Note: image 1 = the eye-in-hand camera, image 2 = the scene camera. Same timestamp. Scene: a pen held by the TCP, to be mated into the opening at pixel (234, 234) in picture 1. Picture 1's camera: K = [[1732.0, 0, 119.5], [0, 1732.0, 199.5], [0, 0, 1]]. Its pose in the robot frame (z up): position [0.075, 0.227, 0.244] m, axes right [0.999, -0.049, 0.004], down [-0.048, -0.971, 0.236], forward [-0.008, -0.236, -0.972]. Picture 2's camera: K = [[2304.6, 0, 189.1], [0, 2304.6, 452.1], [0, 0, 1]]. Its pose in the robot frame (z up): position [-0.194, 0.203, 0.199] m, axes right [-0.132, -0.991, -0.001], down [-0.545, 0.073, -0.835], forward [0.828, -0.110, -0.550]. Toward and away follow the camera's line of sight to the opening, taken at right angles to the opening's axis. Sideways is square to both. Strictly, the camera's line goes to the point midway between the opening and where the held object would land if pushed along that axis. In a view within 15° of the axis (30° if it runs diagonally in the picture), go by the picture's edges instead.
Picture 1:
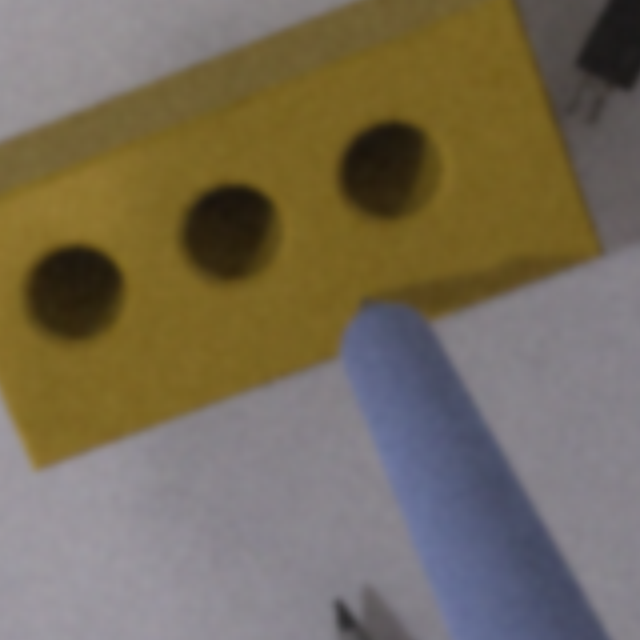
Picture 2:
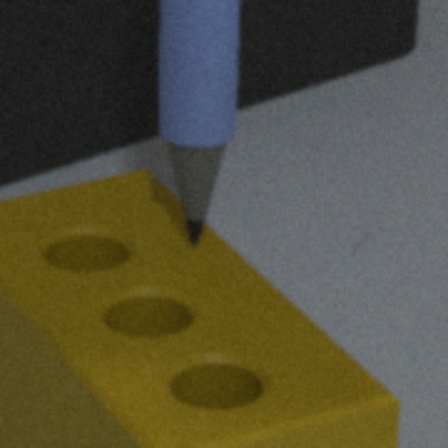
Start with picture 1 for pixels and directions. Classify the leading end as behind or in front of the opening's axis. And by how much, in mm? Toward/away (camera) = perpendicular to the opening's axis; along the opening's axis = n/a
Behind, 13.3 mm
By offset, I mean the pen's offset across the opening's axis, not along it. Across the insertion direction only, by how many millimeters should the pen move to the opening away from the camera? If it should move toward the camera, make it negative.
-13.3 mm
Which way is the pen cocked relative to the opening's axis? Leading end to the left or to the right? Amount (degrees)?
0°
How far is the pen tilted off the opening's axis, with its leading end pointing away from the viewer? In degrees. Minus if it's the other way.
-1
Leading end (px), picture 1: [365, 300]
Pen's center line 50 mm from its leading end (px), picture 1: [443, 463]
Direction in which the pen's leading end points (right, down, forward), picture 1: [-0.01, -0.25, 0.97]
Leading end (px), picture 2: [194, 242]
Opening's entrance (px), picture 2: [148, 311]
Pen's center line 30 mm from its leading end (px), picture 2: [198, 50]
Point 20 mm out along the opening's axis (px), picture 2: [146, 184]
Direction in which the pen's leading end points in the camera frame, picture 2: [-0.02, 0.84, 0.54]
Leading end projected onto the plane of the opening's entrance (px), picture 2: [194, 254]
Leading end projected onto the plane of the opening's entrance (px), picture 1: [363, 295]
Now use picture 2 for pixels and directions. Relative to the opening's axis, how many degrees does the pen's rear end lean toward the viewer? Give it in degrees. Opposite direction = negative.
-1
